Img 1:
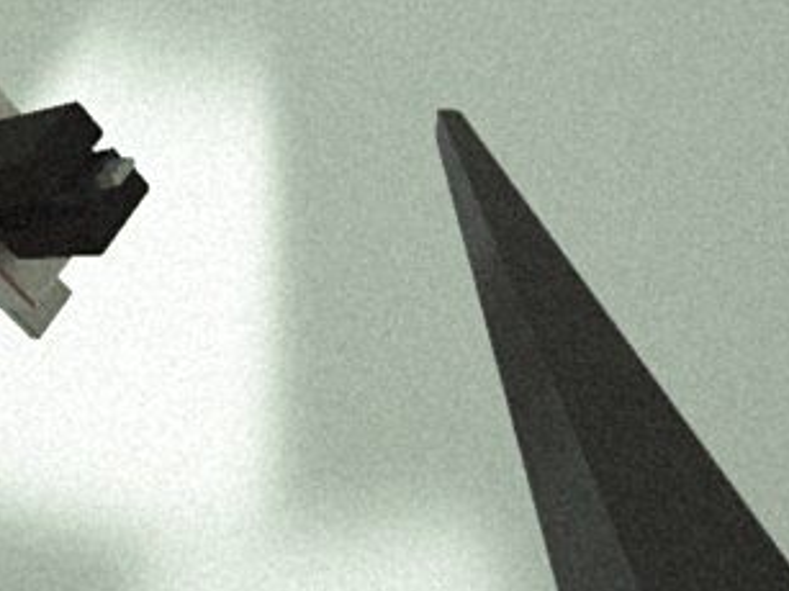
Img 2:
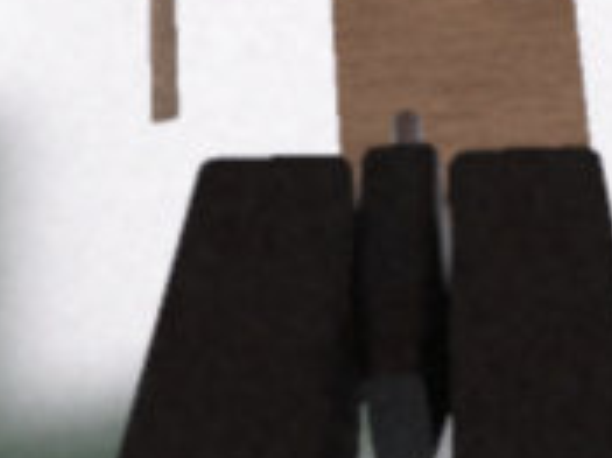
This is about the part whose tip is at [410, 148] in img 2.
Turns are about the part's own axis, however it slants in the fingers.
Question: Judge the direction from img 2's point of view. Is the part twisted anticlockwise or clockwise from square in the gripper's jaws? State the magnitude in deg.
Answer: 4° anticlockwise
